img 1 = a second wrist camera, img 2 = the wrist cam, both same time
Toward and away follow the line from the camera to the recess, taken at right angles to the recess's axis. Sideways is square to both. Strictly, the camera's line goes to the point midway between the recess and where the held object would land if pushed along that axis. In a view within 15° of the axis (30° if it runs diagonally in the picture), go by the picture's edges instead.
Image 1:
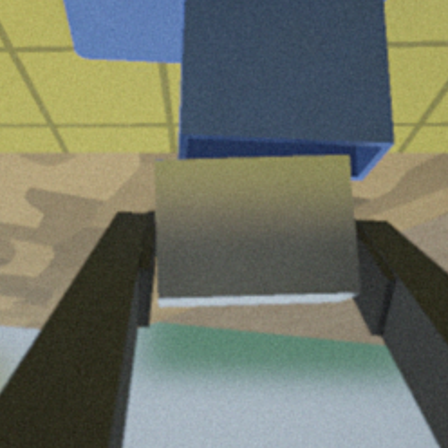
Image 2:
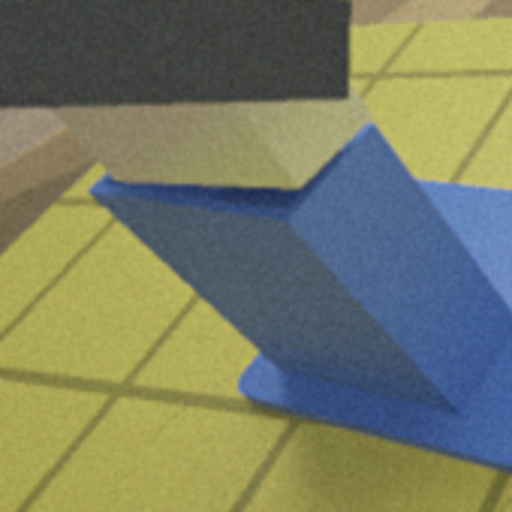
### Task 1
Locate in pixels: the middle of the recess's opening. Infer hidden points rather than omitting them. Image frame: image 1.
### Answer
(278, 159)
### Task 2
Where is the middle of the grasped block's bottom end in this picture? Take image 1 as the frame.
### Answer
(246, 169)
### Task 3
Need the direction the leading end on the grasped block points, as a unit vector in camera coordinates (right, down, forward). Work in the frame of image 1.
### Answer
[-0.03, -0.99, 0.17]
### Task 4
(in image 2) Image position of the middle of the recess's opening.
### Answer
(227, 157)
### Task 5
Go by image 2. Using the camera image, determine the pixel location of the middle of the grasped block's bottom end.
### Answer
(241, 150)
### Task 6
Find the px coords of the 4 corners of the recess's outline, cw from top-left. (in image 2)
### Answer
(102, 183), (178, 114), (358, 130), (286, 210)
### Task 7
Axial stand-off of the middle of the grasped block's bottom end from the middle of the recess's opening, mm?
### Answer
2.9 mm
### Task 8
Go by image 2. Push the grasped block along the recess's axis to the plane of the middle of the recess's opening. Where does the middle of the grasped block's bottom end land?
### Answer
(255, 166)
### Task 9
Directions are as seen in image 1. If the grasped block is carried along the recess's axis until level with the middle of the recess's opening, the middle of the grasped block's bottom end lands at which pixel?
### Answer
(246, 155)
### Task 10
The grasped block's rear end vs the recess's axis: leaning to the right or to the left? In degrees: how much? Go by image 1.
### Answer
3 degrees right
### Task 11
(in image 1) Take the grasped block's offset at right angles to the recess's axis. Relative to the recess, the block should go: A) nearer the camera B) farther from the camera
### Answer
B
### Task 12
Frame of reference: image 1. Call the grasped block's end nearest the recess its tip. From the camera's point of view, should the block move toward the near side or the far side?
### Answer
Toward the far side.
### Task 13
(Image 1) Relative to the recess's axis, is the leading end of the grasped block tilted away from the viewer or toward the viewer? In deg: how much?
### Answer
6 degrees toward
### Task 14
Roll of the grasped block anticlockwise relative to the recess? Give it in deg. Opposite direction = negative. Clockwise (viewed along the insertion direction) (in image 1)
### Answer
+1
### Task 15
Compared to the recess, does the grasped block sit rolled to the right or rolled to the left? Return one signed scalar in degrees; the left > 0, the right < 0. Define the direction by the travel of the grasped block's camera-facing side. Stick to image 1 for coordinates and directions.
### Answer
+1
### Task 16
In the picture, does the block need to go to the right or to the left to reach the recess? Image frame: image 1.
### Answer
It needs to go to the right.
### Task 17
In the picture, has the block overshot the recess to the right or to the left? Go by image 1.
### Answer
It has overshot to the left.
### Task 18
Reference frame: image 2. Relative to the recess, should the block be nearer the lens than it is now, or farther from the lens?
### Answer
Farther
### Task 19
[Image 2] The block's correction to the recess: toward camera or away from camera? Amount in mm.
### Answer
Away from camera, 6.1 mm.
